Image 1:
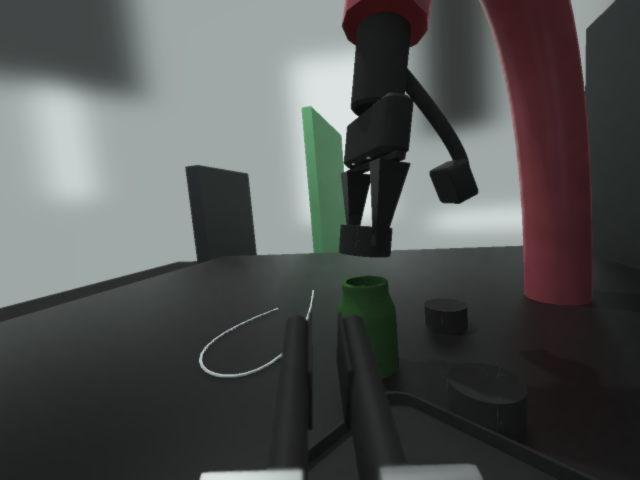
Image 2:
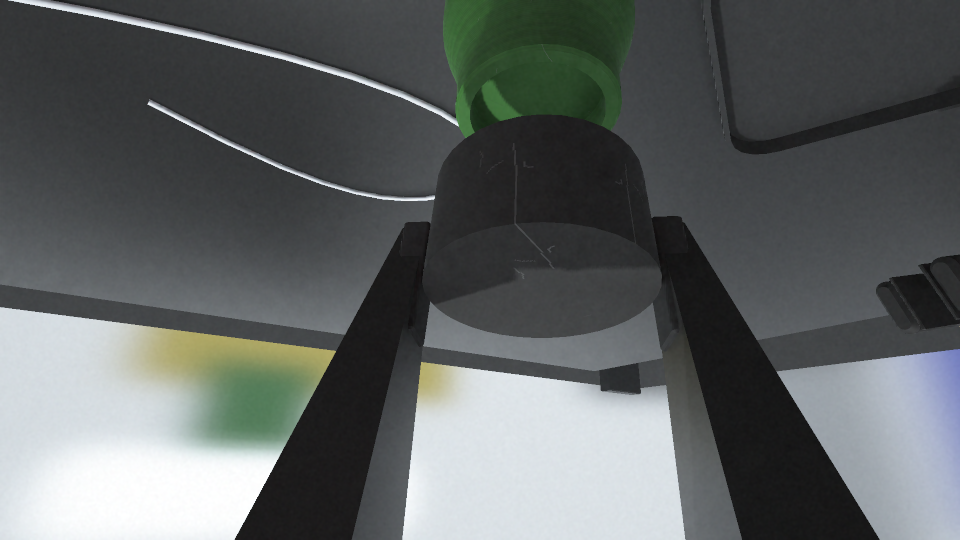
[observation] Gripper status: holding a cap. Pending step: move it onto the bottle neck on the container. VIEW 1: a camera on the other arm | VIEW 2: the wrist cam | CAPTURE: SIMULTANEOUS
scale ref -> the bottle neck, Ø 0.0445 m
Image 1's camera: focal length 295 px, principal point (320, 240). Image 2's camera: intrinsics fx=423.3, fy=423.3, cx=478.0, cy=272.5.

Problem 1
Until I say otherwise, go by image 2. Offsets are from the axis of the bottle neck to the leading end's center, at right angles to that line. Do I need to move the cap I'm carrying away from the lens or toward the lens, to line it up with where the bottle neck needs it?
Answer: I need to move it away from the lens.
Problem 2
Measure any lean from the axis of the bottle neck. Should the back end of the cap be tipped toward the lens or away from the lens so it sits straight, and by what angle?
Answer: Away from the lens, 9°
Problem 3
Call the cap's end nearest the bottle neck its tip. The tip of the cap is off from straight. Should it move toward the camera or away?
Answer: toward
